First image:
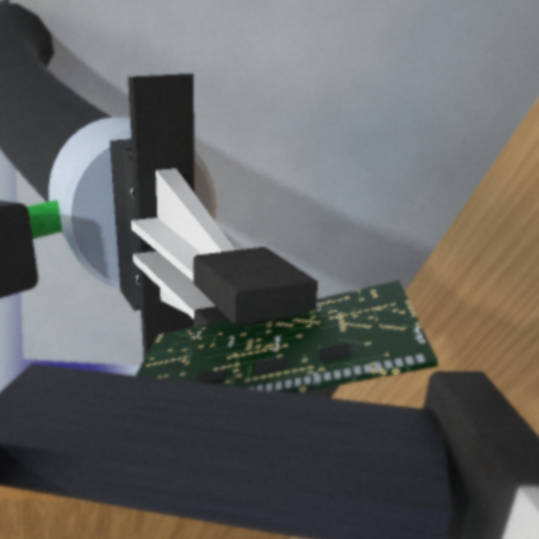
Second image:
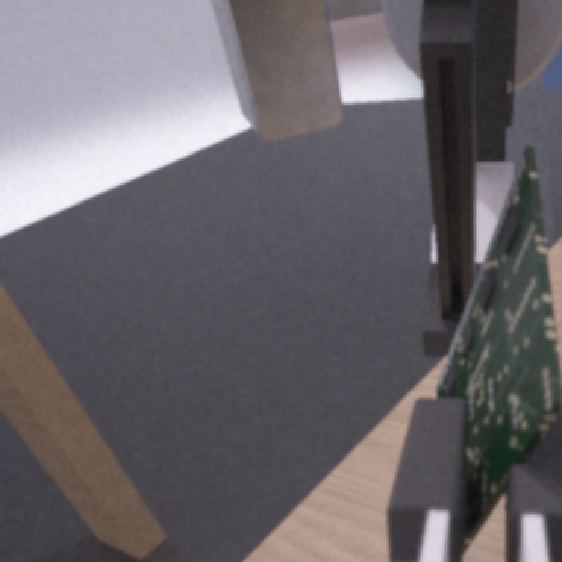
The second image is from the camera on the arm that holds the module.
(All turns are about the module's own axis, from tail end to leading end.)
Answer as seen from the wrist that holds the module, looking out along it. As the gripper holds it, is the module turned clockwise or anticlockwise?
Clockwise

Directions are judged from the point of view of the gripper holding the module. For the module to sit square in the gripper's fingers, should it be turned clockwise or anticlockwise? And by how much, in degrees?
16° anticlockwise

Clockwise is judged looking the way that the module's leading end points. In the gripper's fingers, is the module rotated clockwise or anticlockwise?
Clockwise

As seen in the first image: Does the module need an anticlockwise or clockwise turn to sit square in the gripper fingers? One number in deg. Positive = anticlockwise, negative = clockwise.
-16
